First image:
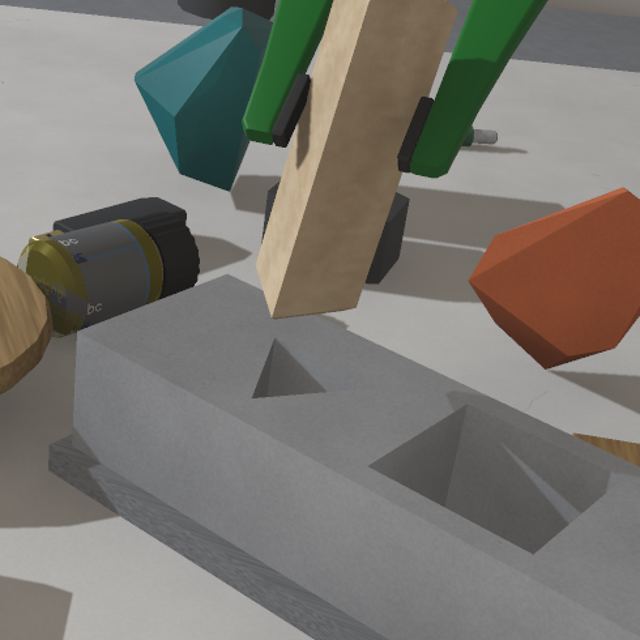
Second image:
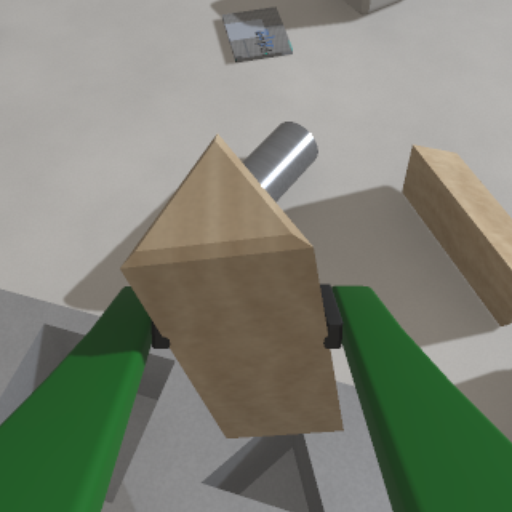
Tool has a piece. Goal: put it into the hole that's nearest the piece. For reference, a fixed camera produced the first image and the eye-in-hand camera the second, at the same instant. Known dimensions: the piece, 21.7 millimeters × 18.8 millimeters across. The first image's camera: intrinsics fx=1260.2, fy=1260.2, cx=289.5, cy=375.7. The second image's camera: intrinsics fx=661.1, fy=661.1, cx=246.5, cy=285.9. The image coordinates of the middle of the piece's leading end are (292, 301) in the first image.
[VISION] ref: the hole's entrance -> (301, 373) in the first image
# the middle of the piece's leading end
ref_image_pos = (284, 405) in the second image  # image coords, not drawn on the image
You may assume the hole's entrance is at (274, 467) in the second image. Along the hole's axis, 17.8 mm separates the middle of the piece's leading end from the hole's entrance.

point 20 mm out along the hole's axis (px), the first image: (314, 283)
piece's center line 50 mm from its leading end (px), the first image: (372, 48)
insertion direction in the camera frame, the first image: [-0.12, 0.87, 0.48]
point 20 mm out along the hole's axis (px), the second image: (273, 428)
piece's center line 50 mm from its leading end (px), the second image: (232, 259)
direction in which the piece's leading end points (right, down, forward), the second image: [0.18, 0.52, 0.84]
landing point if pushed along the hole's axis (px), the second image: (283, 441)
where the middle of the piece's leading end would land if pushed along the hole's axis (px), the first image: (281, 382)
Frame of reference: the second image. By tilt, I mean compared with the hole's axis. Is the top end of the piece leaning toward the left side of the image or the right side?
Left side
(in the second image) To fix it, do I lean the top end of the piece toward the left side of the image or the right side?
Right side
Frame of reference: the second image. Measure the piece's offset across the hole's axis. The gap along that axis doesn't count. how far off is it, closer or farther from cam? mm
farther, 5.7 mm
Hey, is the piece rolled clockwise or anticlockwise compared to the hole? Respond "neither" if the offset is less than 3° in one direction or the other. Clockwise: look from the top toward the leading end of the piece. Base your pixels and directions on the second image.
anticlockwise
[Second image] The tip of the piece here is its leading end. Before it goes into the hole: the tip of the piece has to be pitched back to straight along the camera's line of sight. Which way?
Toward the lens
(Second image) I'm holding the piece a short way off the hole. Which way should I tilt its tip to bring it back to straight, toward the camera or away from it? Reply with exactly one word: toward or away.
toward
